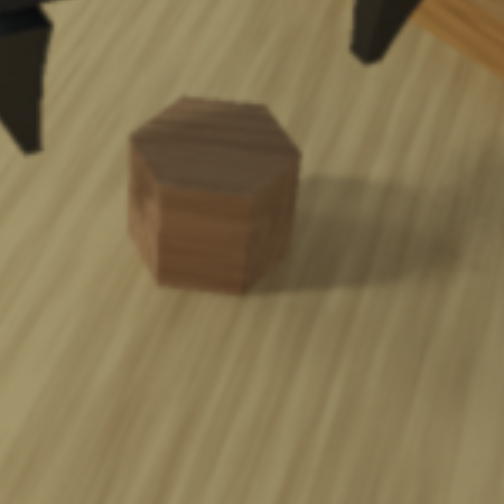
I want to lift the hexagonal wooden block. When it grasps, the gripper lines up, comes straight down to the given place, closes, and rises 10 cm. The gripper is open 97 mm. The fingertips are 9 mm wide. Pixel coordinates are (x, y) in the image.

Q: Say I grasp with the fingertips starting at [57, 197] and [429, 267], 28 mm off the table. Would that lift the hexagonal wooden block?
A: No.
